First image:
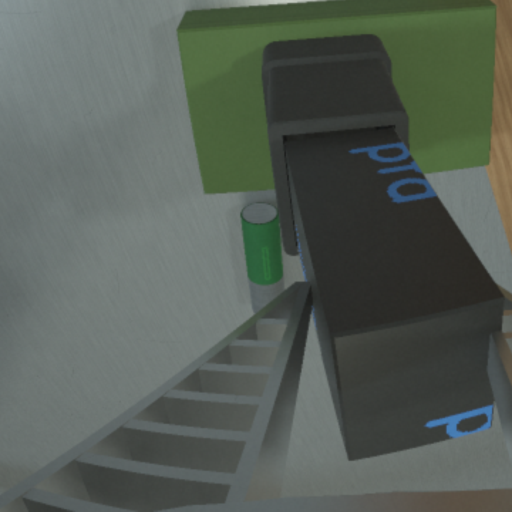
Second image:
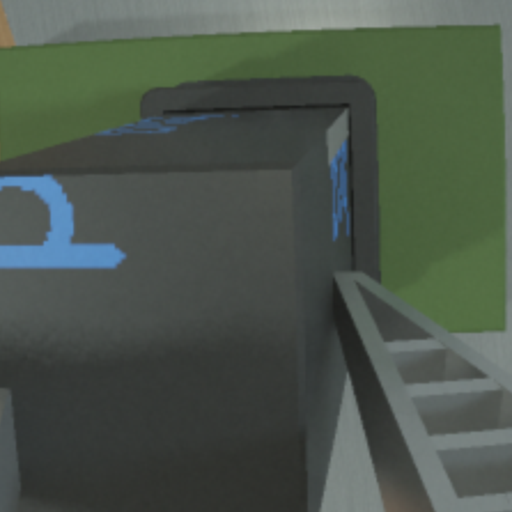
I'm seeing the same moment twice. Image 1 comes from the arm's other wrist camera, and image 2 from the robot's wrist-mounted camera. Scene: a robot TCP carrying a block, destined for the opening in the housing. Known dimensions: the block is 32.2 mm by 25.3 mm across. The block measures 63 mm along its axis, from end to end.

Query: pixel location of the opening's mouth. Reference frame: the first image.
[343, 189]
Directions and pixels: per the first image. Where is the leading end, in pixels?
[344, 194]
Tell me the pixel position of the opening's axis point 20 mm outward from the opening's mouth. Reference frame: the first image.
[353, 240]
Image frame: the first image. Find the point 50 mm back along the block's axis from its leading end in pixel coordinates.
[399, 335]
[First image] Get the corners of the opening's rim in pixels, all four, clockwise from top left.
[282, 135], [395, 124], [397, 235], [296, 246]
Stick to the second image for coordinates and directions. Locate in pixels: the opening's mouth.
[260, 225]
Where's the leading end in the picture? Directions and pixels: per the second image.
[259, 227]
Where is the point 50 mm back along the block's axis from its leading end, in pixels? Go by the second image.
[177, 330]
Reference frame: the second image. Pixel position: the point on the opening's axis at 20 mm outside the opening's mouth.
[248, 244]
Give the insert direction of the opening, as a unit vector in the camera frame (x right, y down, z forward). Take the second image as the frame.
[0.15, -0.09, 0.98]
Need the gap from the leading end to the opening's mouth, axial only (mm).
2 mm
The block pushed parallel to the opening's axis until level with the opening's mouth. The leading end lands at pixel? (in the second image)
[260, 226]
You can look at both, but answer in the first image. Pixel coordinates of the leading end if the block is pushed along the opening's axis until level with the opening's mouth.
[343, 189]
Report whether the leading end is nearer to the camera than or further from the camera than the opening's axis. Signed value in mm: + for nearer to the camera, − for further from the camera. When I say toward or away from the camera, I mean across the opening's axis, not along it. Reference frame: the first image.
0
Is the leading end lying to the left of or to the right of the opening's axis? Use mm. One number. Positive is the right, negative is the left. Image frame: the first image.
0
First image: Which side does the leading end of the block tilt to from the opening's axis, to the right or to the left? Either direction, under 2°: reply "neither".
Left
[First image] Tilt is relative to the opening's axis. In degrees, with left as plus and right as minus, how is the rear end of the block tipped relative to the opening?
-5°
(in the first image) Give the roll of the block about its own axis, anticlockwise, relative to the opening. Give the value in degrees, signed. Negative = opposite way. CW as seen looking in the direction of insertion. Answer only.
0
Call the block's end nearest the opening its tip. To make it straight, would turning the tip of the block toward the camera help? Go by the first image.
Yes
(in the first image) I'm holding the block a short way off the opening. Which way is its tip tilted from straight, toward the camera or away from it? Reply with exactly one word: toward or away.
away
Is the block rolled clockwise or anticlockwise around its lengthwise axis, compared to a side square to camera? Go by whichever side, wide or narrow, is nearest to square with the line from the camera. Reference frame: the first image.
Clockwise
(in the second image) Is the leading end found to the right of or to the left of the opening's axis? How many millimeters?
0 mm
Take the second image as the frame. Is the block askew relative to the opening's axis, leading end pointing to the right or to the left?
Right
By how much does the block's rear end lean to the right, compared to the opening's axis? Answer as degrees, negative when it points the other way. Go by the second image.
-4
